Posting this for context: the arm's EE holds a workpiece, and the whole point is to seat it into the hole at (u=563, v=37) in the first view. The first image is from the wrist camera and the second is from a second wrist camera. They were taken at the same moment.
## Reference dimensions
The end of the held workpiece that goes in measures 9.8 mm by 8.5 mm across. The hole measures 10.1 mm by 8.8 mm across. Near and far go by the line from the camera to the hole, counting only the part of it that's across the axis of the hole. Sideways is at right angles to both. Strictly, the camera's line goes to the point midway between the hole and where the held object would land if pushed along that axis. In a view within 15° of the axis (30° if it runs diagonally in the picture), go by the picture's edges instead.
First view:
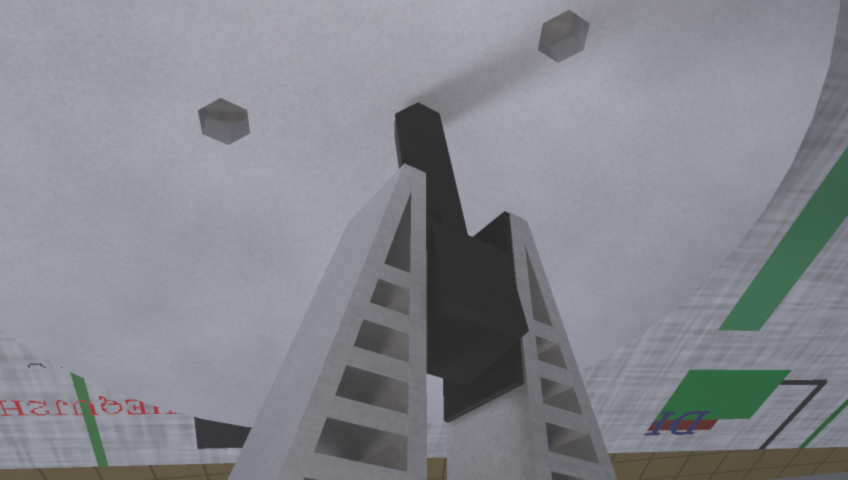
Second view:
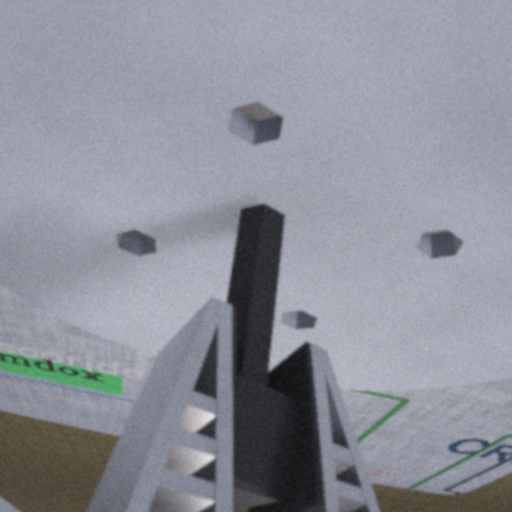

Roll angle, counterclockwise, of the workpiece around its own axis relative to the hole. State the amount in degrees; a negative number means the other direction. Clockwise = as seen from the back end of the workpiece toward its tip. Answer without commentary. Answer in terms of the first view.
0
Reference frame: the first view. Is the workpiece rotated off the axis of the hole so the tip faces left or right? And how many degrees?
1 deg right
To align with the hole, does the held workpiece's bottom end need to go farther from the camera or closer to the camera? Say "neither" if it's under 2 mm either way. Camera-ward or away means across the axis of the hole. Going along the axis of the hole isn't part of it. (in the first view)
Closer
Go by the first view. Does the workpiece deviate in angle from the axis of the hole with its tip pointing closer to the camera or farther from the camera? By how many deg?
1 deg closer
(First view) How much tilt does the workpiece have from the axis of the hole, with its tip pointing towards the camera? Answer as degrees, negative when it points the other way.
1
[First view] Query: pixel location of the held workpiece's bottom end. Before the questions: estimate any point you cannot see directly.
[416, 122]
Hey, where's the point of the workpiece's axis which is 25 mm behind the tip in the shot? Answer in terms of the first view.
[431, 207]
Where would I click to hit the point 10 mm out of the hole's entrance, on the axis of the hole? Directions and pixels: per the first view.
[580, 62]
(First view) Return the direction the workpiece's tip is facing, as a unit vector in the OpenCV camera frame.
[-0.11, -0.69, 0.71]
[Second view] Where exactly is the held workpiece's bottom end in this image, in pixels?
[262, 217]
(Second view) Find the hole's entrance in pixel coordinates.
[136, 243]
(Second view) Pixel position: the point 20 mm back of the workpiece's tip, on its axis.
[250, 304]
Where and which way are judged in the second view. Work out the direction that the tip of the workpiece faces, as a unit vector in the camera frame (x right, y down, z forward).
[0.13, -0.89, 0.43]
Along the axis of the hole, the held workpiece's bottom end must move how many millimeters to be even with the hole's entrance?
1 mm
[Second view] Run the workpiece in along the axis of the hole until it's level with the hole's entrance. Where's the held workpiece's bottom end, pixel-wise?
[262, 212]
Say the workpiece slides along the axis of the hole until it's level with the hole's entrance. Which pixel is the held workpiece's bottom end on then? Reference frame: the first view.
[415, 119]
